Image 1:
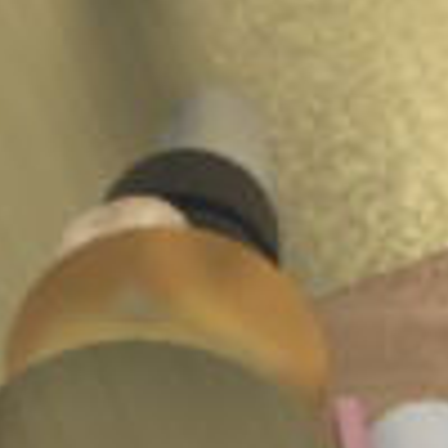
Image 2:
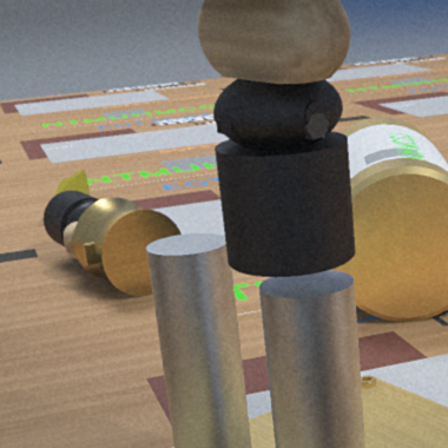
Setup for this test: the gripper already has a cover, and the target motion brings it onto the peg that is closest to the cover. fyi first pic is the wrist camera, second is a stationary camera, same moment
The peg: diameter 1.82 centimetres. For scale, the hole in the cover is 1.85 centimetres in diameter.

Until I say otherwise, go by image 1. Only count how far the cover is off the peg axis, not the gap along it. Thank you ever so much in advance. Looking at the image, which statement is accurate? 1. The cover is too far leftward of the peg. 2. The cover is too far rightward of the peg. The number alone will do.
1
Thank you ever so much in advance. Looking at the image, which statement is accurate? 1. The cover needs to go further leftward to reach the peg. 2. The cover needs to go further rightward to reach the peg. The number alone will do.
2
